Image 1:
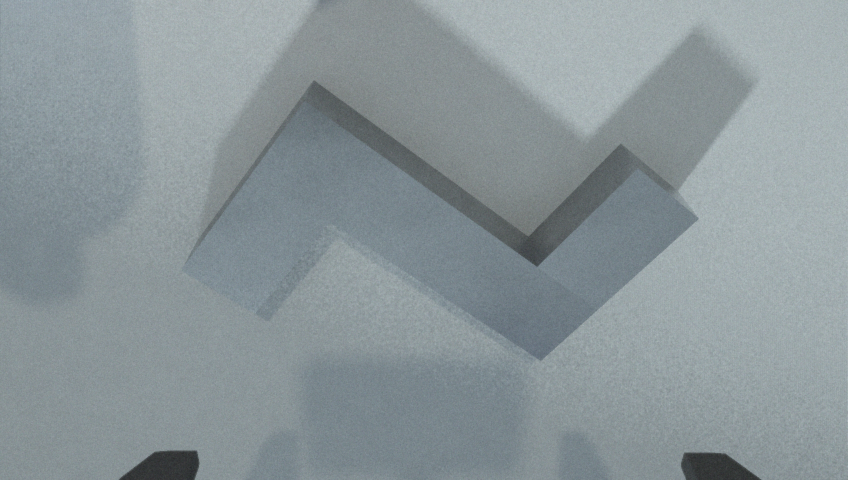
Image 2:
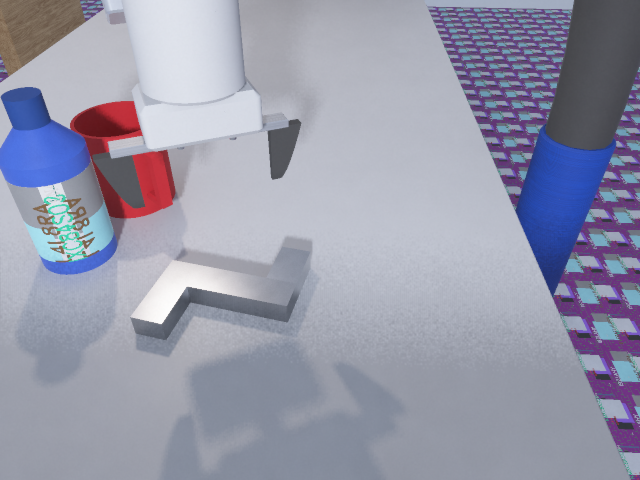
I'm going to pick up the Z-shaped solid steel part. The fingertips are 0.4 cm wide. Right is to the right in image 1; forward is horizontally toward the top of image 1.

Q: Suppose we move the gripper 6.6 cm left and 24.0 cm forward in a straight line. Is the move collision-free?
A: No
